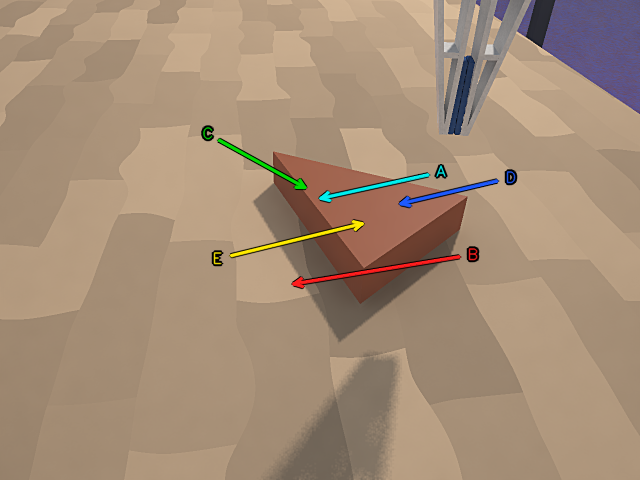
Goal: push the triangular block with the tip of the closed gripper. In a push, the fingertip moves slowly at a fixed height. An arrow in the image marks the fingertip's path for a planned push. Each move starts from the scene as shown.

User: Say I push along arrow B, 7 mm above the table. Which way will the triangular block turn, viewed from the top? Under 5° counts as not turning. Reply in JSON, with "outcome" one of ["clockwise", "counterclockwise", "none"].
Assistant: {"outcome": "clockwise"}

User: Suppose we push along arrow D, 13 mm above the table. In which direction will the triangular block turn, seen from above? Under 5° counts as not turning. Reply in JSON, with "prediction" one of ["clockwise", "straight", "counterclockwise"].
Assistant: {"prediction": "clockwise"}
